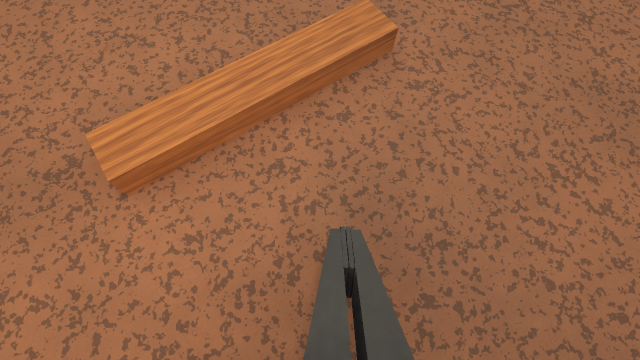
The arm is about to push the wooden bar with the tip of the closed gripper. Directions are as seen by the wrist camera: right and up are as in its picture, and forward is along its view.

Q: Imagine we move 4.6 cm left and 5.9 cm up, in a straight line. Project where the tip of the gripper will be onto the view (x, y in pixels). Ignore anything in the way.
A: (211, 70)

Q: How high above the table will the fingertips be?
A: 3.2 cm

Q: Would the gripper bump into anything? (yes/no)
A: no
